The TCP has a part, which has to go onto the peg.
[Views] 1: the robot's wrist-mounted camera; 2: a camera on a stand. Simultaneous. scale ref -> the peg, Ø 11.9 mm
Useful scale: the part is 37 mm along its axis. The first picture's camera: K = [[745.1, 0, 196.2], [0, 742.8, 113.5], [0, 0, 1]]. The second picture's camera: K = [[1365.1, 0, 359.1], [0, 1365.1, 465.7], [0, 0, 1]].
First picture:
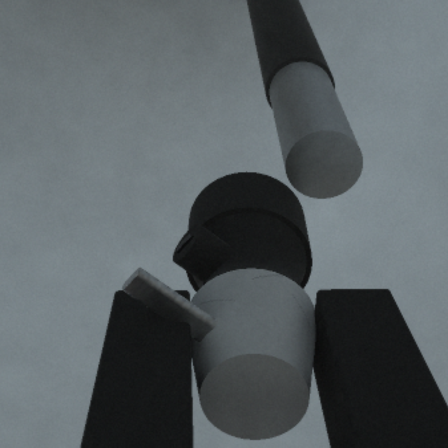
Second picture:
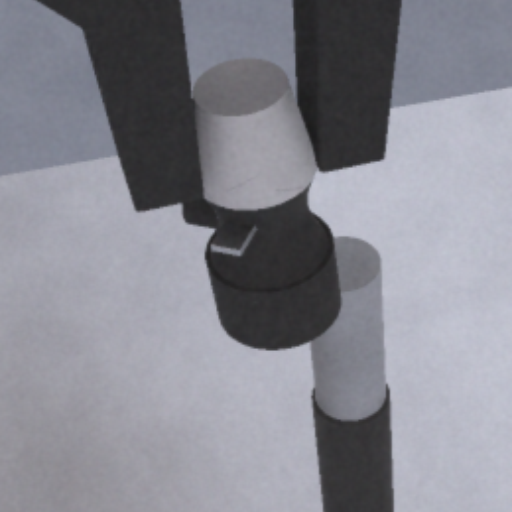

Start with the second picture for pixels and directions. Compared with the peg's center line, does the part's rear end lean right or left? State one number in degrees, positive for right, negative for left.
-2
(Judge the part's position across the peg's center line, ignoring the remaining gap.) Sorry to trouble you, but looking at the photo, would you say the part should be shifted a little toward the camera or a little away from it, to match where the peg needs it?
away
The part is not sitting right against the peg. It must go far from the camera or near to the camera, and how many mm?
Far from the camera, by 11 mm.
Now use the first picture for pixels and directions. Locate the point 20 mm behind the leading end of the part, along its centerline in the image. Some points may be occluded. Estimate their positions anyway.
(250, 301)
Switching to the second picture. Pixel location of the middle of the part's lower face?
(280, 306)
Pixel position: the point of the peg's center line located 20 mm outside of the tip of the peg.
(334, 158)
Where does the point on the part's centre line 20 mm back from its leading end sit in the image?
(260, 197)
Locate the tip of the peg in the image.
(341, 263)
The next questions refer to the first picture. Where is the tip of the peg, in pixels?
(324, 165)
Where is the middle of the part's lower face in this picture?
(246, 222)
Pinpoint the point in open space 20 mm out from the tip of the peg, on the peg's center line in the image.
(347, 238)
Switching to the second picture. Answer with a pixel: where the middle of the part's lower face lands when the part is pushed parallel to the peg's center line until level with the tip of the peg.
(281, 322)
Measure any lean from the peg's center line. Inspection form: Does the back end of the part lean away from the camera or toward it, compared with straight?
The back end leans 2° away from the camera.
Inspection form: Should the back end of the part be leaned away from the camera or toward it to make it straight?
The back end should be leaned 2° toward the camera.
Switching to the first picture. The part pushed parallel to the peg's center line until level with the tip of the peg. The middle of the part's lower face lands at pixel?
(245, 212)
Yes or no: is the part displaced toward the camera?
No
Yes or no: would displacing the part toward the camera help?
Yes
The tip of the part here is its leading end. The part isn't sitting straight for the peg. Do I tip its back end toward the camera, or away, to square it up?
Away
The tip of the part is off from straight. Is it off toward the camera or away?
away
